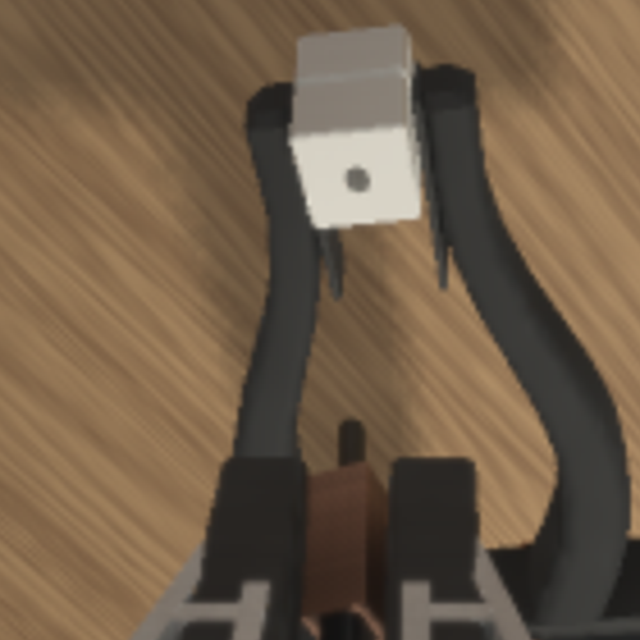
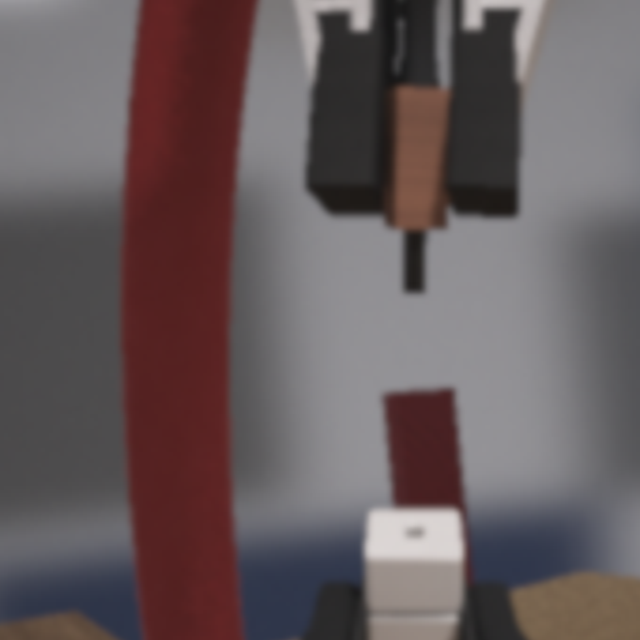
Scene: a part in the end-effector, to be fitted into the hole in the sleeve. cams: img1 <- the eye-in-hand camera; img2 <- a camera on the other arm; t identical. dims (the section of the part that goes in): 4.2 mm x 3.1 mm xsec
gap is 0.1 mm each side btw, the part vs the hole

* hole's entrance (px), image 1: [357, 180]
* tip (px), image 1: [353, 428]
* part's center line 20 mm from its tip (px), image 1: [349, 555]
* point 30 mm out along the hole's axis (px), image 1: [351, 338]
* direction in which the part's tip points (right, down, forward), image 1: [-0.01, -0.81, 0.59]
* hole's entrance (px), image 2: [414, 532]
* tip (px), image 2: [413, 292]
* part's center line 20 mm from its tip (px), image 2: [416, 159]
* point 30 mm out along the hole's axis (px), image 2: [414, 365]
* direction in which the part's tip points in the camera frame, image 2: [-0.02, 0.92, 0.38]
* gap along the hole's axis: 43 mm
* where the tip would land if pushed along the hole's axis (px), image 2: [413, 540]
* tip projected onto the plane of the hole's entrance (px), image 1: [361, 196]
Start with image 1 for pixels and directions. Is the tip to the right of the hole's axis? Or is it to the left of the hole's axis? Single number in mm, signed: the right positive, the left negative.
1
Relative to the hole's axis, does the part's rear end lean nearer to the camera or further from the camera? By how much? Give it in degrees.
3 deg nearer
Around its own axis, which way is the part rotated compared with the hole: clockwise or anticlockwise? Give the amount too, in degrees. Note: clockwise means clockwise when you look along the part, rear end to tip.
Unclear from this view: probably between 6 deg anticlockwise and 53 deg anticlockwise. I'd look again from closer, or from another side.
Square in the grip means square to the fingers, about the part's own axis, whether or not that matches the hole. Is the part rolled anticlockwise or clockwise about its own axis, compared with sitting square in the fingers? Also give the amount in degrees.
Unclear from this view: probably between 13 deg anticlockwise and 60 deg anticlockwise. I'd look again from closer, or from another side.
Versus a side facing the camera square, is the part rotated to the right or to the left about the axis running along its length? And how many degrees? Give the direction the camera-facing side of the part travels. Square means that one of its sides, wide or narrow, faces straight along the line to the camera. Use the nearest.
Unclear from this view: somewhere between 32 deg left and 15 deg right. A closer look or another angle would help.
